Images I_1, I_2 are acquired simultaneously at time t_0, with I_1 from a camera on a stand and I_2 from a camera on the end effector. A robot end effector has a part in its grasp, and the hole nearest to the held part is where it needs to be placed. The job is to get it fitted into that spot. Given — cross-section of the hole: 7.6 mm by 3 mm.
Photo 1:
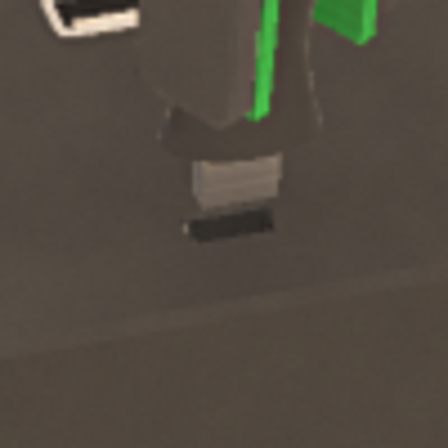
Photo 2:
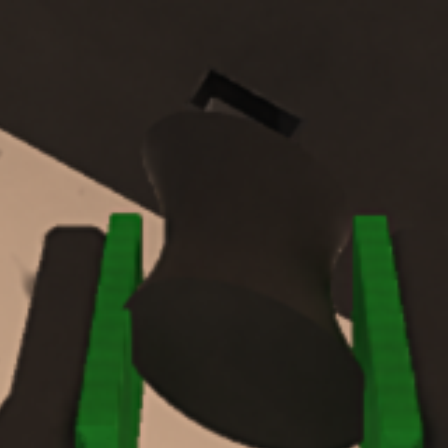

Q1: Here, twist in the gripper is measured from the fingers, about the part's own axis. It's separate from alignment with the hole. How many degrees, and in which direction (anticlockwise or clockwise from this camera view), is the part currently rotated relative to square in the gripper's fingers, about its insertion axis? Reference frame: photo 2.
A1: 31°, clockwise

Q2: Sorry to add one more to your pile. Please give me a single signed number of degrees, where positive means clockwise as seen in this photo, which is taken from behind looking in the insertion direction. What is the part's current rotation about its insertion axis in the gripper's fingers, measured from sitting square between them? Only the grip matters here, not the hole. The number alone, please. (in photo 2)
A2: 31

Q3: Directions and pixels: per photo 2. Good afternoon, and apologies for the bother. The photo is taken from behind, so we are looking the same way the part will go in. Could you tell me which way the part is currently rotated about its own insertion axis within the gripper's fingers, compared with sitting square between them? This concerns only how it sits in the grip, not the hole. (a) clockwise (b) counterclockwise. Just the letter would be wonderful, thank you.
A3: a
